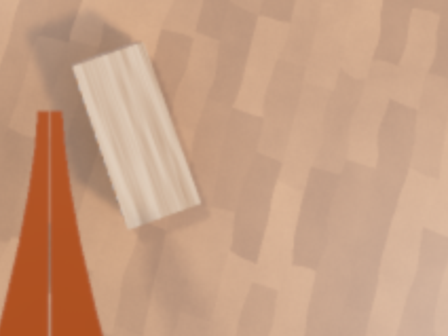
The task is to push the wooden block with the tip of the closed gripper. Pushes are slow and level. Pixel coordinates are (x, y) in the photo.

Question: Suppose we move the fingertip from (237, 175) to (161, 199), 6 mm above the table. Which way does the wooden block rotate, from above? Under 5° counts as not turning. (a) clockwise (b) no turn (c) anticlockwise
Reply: a

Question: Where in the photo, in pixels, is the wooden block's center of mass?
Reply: (132, 129)
